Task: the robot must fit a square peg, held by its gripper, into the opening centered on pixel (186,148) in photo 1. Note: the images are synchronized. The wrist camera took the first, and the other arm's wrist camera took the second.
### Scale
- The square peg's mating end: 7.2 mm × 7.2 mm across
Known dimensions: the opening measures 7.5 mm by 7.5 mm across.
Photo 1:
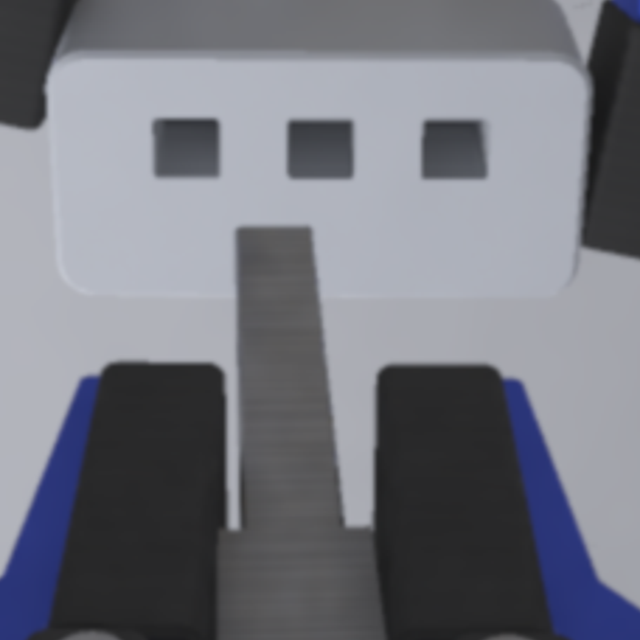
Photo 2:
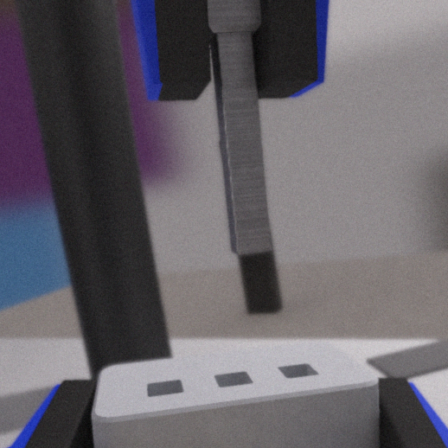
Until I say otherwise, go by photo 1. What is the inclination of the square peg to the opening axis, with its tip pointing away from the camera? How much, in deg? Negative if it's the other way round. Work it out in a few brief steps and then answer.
Tip at (273, 260)
30 mm back along its center line: (286, 465)
If it were straight, that would be at (266, 473)
The difference has a component of 9.1 px toward the camera
At about 10.95 px/mm, that's 9.1 / 10.95 = 0.8 mm
Its back end leans asin(0.8 / 30) = 2° that way, so its tip points away from the camera
Answer: 2
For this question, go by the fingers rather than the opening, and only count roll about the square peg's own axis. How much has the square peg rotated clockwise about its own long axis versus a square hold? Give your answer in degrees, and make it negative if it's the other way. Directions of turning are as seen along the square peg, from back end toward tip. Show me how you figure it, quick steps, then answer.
Across its tip, its midline runs from (234, 261) to (312, 259)
Square in the fingers, that would run from (234, 261) to (312, 259)
So it's rolled about 0°
Answer: 0
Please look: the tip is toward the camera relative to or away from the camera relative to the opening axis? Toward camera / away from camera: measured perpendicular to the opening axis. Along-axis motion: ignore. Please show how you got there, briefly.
Photo 1: tip at (273, 260), opening at (186, 148)
Photo 2: tip at (250, 250), opening at (297, 370)
Let g be the gap along the axis, d the offset away from photo 1's camera, and s the offset to the right in photo 1
s ≈ 9.8 mm
In photo 1 it looks 9.0 mm out along the axis: 0.47 g + 0.88 d - 0.05 s = 9.0
In photo 2 it looks 24.2 mm out along the axis: 0.94 g + 0.35 d - 0.08 s = 24.2
Solving: g = 28.2 mm, d = -4.3 mm
Answer: toward
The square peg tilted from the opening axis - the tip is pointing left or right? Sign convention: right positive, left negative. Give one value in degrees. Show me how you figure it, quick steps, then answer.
Tip at (273, 260)
30 mm back along its center line: (286, 465)
If it were straight, that would be at (266, 473)
The difference has a component of 19.3 px right
At about 13.31 px/mm, that's 19.3 / 13.31 = 1.5 mm
Its back end leans asin(1.5 / 30) = 3° that way, so its tip points left
Answer: -3
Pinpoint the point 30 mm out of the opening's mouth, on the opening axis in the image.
(163, 299)
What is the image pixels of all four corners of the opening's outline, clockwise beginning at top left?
(151, 117), (220, 118), (221, 178), (153, 178)
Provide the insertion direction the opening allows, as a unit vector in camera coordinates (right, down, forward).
[0.01, -0.35, 0.94]
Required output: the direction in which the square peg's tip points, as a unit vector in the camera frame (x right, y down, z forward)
[-0.04, -0.33, 0.94]
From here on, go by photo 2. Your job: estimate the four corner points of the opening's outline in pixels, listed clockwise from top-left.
(276, 367), (307, 363), (320, 374), (287, 378)
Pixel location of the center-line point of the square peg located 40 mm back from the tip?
(231, 49)
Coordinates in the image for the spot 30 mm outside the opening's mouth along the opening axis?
(292, 237)
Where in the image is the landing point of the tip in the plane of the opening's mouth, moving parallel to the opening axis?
(257, 381)
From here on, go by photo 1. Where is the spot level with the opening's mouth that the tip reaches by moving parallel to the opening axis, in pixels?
(278, 123)
